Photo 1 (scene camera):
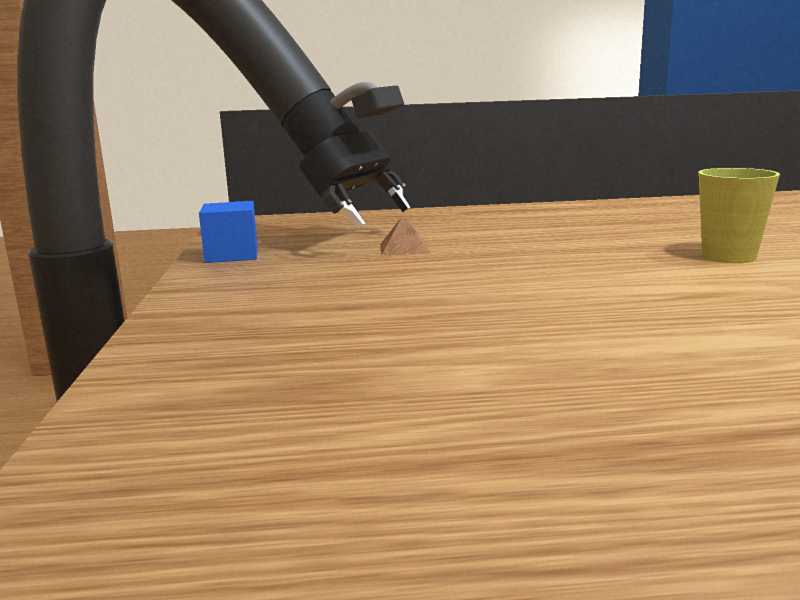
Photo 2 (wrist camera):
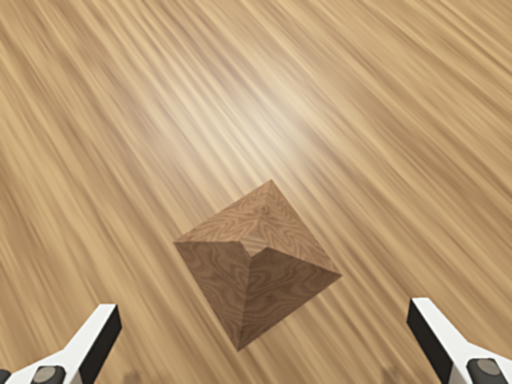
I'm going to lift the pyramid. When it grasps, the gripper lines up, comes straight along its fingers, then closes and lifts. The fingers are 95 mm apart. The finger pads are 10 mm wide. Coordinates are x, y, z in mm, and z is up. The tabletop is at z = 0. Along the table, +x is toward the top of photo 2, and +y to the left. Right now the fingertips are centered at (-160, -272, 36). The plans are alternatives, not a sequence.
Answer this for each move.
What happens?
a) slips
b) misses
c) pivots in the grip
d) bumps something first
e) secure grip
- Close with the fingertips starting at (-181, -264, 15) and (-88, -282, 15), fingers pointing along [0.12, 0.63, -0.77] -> a
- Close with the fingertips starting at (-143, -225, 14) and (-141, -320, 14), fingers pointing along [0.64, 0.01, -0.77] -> a
